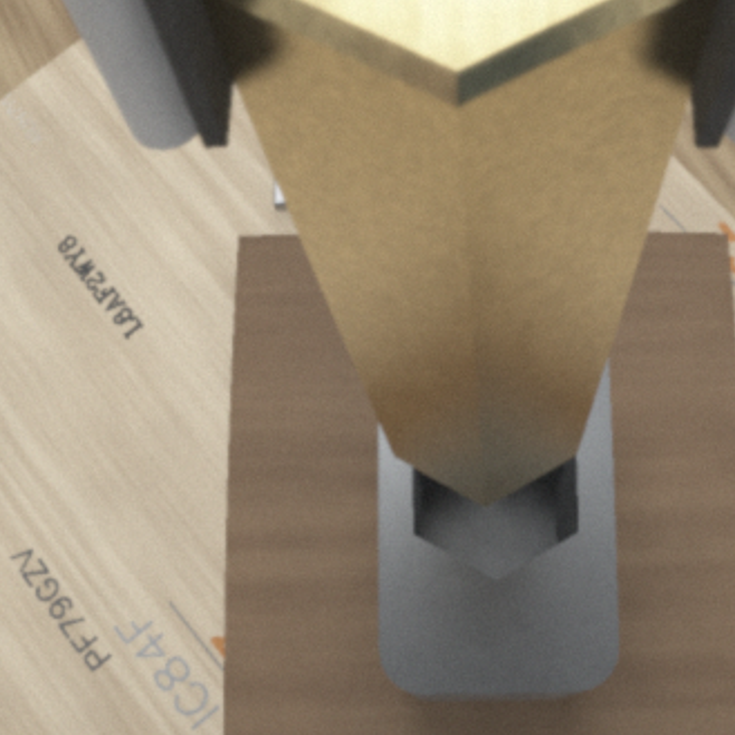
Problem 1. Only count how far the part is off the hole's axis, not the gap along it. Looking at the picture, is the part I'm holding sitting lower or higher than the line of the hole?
higher
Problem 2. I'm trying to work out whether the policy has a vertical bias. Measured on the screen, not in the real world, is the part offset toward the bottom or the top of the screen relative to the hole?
Top
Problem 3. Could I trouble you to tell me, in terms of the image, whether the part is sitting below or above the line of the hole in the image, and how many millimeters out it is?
Above, 3.9 mm
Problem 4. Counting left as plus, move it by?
-2.6 mm
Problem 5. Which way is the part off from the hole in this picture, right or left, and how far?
Left, 2.6 mm
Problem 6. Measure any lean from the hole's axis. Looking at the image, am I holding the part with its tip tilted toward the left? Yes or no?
No
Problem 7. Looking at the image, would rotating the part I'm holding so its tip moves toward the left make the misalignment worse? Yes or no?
No
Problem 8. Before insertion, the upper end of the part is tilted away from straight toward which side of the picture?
Left
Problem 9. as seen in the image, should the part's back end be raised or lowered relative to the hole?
it should be raised.
